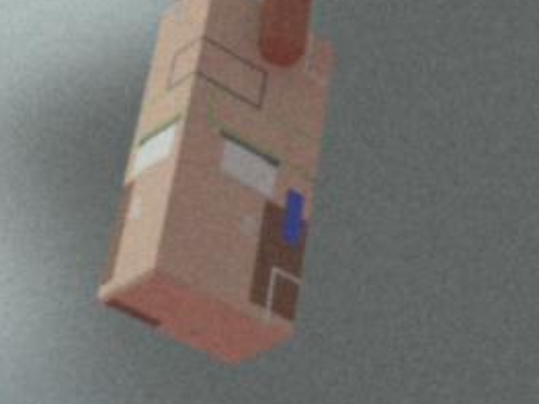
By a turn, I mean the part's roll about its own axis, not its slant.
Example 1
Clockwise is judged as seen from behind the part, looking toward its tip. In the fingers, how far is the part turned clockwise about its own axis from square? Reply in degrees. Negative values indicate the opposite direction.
-6
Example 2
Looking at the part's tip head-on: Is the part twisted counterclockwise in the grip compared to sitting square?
No
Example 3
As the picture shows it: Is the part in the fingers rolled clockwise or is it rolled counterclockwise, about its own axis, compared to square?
Clockwise
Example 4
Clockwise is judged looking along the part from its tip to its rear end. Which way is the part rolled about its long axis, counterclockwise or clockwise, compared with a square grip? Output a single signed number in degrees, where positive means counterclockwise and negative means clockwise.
-6
